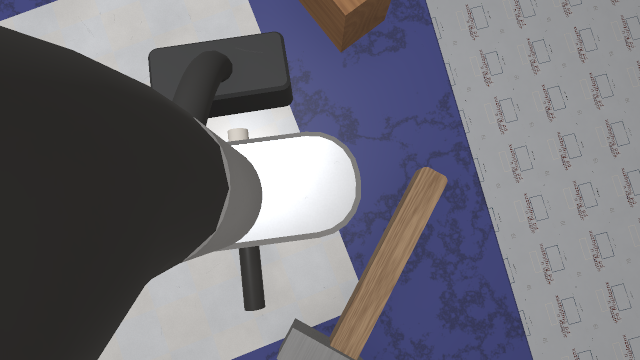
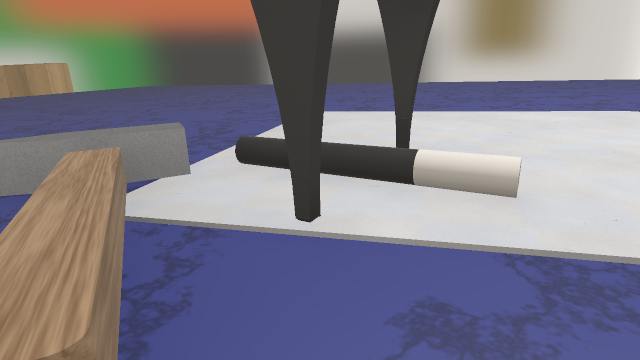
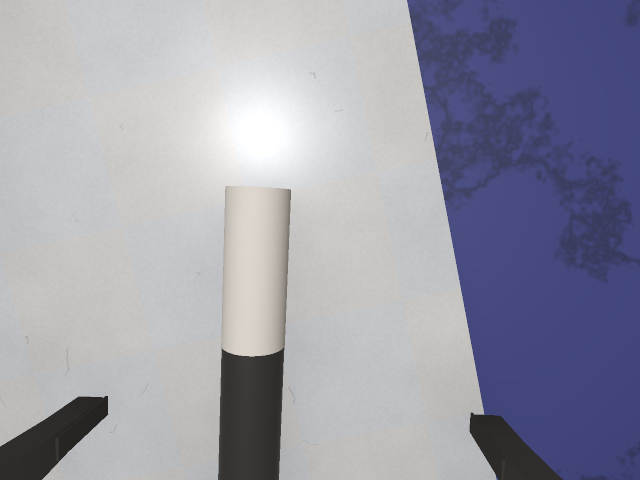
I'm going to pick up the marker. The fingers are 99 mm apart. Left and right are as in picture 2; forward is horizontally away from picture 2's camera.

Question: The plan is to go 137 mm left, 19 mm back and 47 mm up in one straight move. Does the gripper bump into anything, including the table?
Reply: No.
